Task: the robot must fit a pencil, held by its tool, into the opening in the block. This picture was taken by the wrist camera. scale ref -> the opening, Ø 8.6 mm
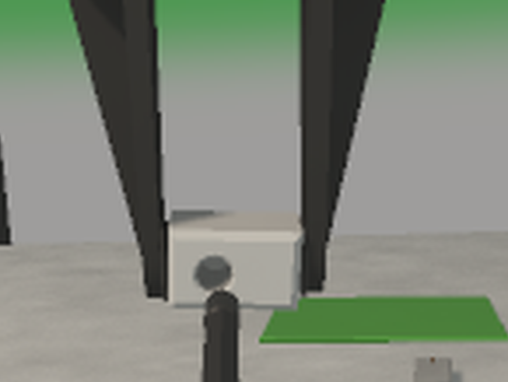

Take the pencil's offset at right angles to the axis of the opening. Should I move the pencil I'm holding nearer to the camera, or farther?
I should move it nearer.
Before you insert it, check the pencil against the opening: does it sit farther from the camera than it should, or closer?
Farther
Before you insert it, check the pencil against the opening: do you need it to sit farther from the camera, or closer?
Closer
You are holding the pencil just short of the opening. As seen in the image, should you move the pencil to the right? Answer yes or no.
No
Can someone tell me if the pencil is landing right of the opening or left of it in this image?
It's landing right of it.
